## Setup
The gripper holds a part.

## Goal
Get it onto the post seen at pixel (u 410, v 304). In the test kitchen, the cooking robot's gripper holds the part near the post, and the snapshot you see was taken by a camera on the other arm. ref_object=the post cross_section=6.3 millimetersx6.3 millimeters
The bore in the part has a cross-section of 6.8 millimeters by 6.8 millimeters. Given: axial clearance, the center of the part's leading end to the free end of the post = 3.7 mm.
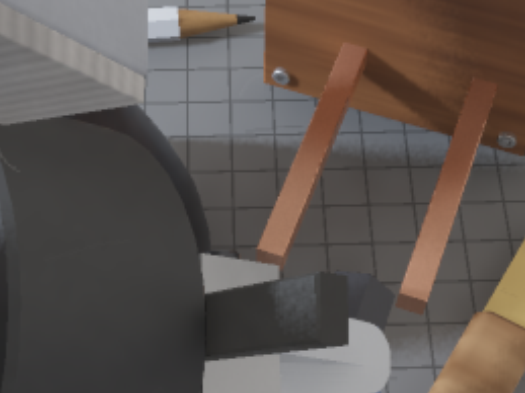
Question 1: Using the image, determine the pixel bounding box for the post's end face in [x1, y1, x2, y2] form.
[395, 292, 427, 315]

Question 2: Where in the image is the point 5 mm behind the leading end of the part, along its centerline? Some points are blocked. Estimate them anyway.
[354, 309]

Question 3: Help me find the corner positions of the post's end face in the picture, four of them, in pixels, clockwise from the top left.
[399, 292], [427, 301], [422, 315], [395, 306]

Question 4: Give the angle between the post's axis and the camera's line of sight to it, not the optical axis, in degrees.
60°

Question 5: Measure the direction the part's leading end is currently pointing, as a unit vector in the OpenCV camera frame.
[0.33, -0.84, 0.42]

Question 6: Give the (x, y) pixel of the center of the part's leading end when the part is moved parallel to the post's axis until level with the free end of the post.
[365, 276]

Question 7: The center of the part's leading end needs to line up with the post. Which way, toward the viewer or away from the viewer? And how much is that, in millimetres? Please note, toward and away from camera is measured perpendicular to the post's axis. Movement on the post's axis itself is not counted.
Away, 5 mm

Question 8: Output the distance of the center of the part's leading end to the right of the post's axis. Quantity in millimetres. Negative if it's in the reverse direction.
-11

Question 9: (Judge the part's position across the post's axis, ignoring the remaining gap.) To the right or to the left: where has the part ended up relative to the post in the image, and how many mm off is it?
To the left, 11 mm

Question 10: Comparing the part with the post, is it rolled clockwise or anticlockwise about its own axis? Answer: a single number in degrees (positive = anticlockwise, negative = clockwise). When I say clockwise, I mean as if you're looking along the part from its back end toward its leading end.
20

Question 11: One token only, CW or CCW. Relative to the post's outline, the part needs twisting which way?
CW

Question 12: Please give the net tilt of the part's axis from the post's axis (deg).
2°
